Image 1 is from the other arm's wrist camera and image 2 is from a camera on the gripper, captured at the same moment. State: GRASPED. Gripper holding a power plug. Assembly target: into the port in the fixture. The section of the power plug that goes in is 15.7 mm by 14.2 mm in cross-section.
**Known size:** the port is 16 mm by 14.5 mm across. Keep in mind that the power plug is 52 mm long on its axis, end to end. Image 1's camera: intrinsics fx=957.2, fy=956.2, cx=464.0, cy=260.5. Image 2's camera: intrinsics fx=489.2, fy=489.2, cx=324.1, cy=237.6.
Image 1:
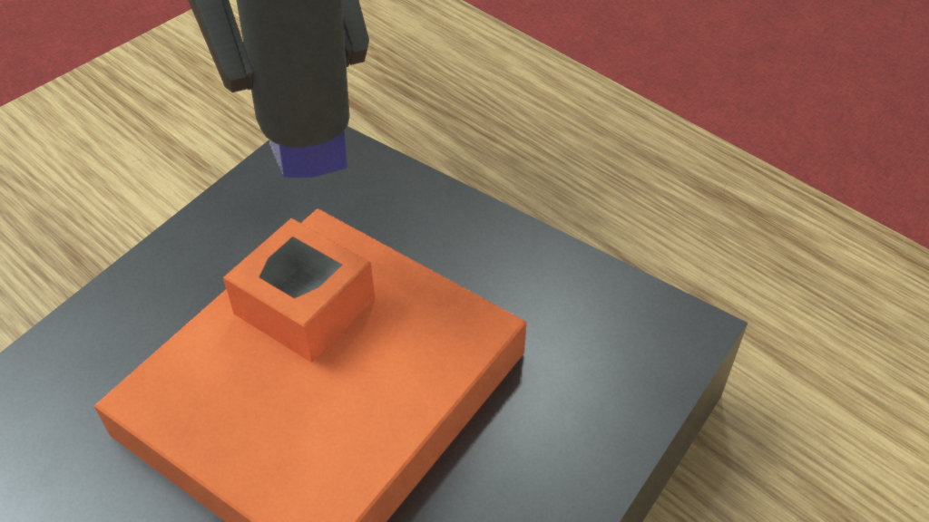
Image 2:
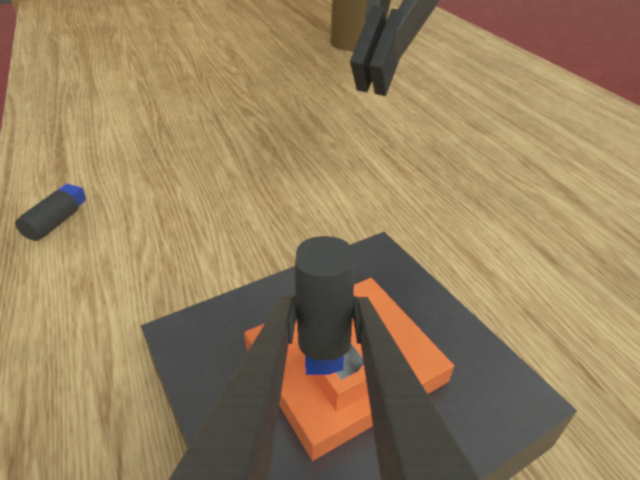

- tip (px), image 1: [306, 154]
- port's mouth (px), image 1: [297, 268]
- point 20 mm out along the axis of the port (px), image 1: [285, 209]
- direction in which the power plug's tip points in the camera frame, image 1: [-0.04, 0.64, 0.77]
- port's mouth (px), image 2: [345, 359]
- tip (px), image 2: [324, 358]
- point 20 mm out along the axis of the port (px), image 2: [347, 330]
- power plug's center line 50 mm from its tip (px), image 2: [324, 260]
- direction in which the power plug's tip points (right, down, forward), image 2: [0.00, 0.79, 0.61]
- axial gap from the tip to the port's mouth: 20.6 mm
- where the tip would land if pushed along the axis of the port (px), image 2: [323, 388]
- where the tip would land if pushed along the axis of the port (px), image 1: [317, 216]
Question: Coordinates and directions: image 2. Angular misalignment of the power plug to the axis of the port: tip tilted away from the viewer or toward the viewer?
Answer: toward
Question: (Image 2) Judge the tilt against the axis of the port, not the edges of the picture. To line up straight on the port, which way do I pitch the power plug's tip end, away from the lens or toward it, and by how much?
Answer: Away from the lens, 2°
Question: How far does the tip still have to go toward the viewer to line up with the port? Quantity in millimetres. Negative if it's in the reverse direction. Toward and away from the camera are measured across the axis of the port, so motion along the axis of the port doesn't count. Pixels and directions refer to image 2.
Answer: -15.4
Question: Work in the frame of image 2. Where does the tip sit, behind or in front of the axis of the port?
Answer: in front
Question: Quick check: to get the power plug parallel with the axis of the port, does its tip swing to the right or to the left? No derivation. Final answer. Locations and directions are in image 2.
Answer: left
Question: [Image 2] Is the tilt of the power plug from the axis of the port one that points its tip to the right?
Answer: yes
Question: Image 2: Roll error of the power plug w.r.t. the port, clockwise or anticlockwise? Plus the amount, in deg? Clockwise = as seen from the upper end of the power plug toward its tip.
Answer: clockwise, 31 degrees
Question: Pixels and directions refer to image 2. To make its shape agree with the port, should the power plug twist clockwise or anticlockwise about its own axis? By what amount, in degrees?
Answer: anticlockwise, 31 degrees
